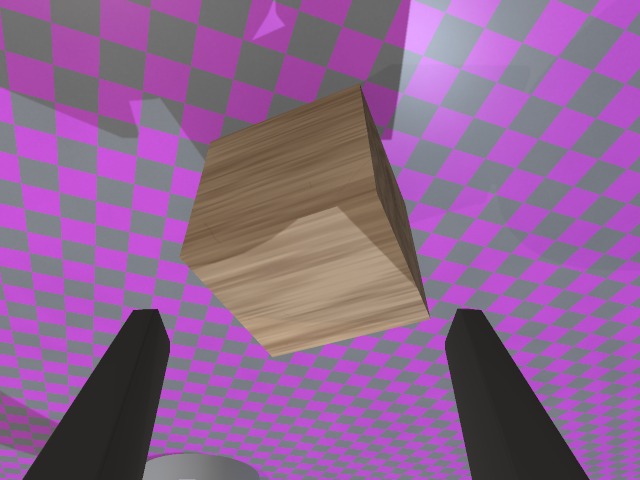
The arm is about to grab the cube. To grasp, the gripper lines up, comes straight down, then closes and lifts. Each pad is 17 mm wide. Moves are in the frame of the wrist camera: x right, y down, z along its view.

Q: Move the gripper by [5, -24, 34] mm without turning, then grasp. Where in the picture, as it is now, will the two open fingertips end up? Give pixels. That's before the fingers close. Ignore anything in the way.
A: [216, 231] and [437, 232]

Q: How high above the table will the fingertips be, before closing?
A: 20 mm

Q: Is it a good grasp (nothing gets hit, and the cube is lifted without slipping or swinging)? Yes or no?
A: Yes

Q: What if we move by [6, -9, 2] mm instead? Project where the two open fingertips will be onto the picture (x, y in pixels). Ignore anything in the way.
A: [190, 288] and [473, 288]

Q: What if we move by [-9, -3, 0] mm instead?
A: [125, 315] and [412, 314]

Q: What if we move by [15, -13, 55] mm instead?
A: [256, 261] and [448, 262]

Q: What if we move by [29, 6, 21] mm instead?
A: [288, 332] and [528, 331]

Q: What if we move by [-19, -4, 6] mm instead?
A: [96, 307] and [369, 307]
